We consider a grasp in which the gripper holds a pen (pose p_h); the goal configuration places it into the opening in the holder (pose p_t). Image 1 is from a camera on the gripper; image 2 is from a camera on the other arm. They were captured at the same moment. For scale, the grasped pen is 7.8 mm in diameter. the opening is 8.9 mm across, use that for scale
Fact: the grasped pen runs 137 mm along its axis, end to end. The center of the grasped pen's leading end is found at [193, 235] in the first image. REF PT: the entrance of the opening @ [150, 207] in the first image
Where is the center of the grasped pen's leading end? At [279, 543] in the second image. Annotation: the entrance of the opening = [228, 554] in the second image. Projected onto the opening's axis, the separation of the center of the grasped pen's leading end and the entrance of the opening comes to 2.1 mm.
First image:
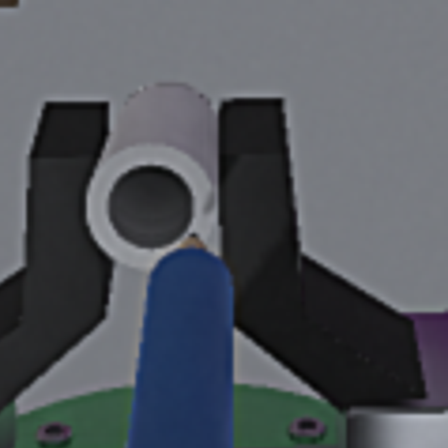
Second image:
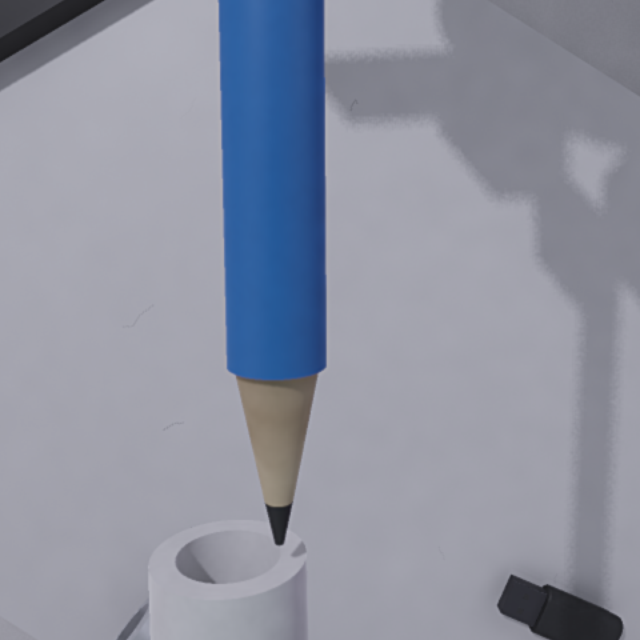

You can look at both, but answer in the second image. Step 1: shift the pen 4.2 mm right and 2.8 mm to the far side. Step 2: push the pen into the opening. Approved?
Not yet. That move goes the wrong way. Swing the pen's rear end 4.1 degrees to the far side, pivoting on its leading end. Shift the pen 4.2 mm left and 2.8 mm to the far side. Then guide it straight in.
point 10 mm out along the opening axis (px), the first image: [145, 232]
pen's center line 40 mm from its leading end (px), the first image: [182, 401]
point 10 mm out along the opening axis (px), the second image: [225, 437]
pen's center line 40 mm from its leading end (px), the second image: [272, 30]
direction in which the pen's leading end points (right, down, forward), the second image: [0.01, 1.00, 0.10]
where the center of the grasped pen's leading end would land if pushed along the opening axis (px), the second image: [280, 568]
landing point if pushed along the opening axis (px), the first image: [194, 230]
